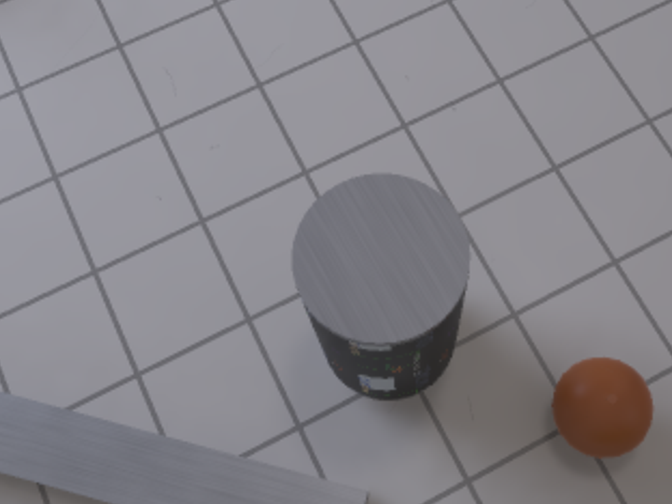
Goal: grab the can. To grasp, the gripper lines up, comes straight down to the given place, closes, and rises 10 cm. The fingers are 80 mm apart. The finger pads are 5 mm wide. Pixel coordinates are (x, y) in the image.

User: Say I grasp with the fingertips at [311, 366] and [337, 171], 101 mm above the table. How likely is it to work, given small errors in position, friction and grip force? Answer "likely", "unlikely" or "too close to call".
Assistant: too close to call
